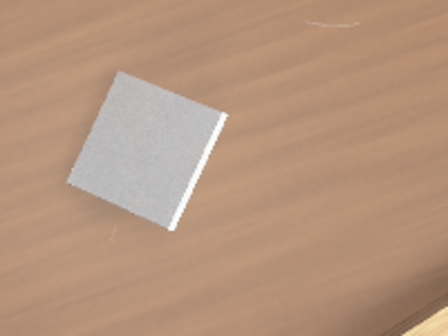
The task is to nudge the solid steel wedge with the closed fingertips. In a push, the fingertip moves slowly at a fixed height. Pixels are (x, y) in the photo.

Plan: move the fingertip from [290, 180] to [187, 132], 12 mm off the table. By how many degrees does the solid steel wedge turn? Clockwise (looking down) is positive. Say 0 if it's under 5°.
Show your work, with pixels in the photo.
In the photo, it goes mostly left.
The center of mass is at [157, 155].
The push's line passes above the center of mass.
Pushing left, above the center of mass, turns it counterclockwise.
Answer: -21
